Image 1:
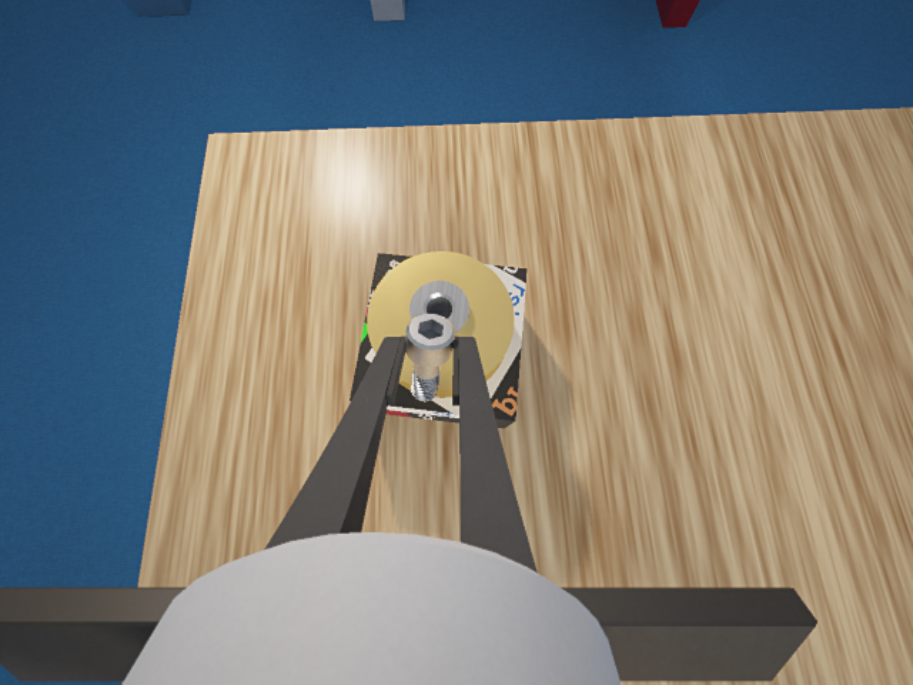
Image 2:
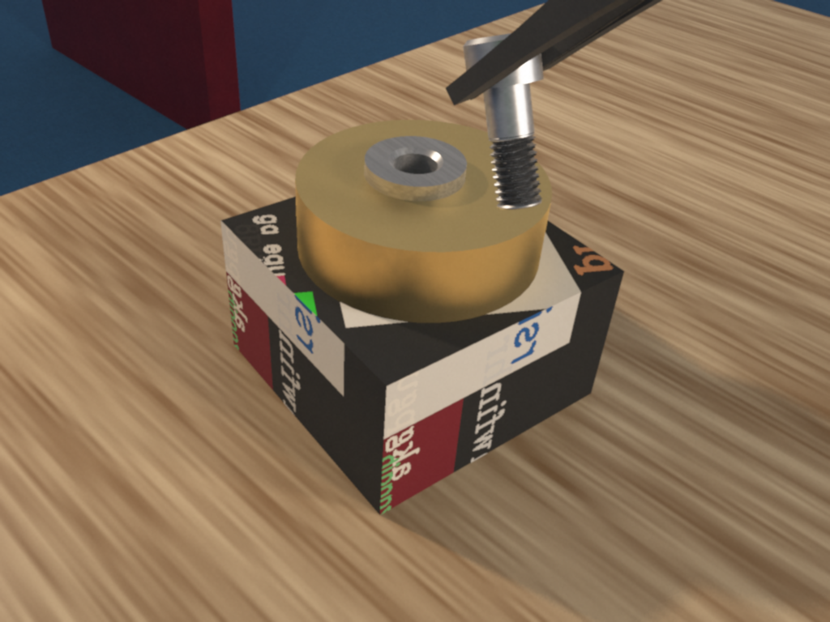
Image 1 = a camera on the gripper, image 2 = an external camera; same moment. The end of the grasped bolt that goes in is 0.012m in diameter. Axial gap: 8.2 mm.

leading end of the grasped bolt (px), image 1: [424, 391]
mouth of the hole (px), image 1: [439, 307]
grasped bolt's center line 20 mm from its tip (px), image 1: [427, 364]
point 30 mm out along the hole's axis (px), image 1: [436, 282]
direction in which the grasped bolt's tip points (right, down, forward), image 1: [-0.12, 0.65, 0.75]
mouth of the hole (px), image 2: [415, 160]
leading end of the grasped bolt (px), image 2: [519, 205]
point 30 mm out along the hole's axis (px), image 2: [422, 62]
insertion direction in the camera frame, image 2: [-0.06, 0.77, 0.63]
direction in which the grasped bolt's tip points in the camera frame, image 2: [0.15, 0.95, 0.29]
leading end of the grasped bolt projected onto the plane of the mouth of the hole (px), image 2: [515, 231]
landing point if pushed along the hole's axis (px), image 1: [425, 393]

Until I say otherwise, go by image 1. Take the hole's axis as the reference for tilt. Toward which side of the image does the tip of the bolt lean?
Left

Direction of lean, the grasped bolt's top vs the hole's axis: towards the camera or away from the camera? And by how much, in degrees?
22.5° away

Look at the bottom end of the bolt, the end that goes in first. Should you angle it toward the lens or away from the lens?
away

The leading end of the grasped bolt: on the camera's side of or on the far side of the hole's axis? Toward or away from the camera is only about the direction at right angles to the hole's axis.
camera's side

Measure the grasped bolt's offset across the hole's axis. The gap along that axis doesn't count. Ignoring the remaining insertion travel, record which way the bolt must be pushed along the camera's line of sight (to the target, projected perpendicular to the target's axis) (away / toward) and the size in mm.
Away, 41.5 mm

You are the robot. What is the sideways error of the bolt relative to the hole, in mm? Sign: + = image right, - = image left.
-15.3 mm

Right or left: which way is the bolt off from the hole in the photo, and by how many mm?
Left, 15.3 mm
